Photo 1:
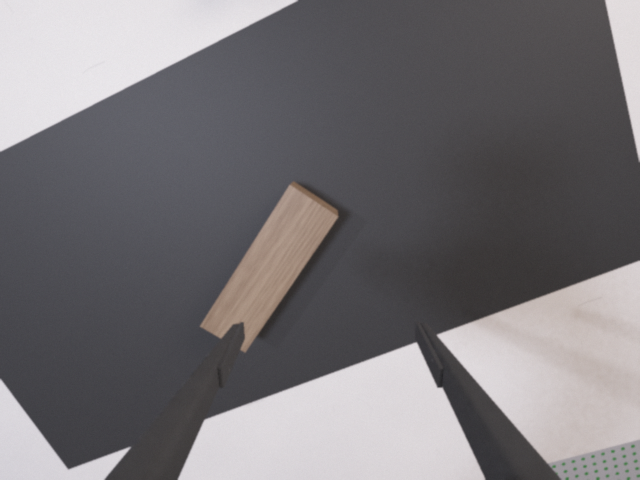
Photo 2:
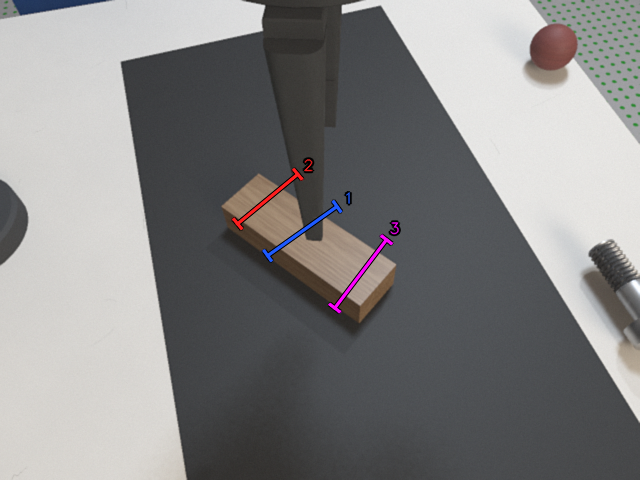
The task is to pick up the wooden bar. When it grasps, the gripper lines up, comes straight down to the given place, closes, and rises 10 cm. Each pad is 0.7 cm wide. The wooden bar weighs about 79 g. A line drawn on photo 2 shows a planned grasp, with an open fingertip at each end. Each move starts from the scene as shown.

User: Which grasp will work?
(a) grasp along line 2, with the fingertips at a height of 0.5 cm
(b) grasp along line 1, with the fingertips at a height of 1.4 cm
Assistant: (b)
